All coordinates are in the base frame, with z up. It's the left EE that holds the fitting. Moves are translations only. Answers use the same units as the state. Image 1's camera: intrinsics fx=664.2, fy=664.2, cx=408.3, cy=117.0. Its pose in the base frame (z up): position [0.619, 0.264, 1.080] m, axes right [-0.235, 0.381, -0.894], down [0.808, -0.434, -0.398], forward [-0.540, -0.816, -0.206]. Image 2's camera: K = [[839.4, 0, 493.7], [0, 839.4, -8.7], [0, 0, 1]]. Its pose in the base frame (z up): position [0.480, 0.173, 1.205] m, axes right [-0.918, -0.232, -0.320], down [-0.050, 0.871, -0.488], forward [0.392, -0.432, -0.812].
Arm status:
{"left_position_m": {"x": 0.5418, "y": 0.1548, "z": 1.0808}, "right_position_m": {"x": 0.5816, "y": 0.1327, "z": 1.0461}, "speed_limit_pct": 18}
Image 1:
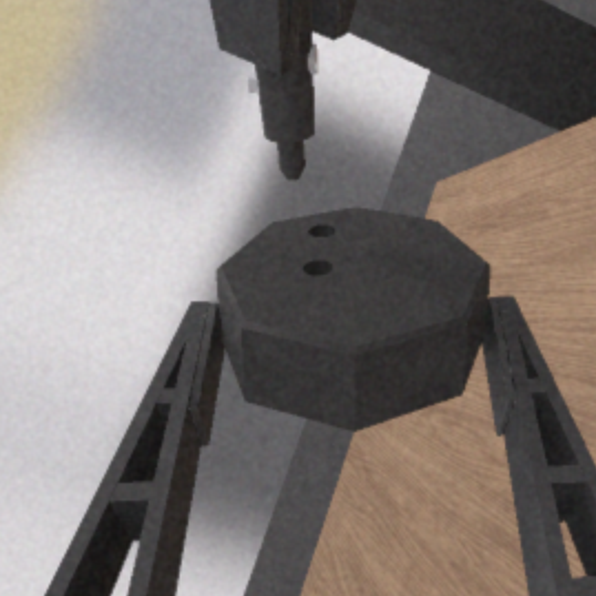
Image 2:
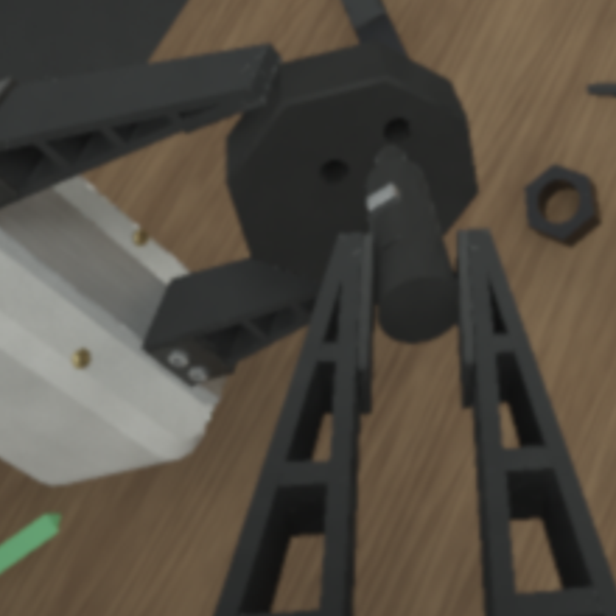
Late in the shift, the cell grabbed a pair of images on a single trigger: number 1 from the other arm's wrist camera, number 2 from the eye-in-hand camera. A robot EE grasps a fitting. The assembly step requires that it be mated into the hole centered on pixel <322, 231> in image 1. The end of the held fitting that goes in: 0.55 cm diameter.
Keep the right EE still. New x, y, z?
{"x": 0.5816, "y": 0.1327, "z": 1.0461}
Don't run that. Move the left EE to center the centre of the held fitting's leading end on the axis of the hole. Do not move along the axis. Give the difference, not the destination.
{"x": -0.0024, "y": 0.0011, "z": -0.0053}
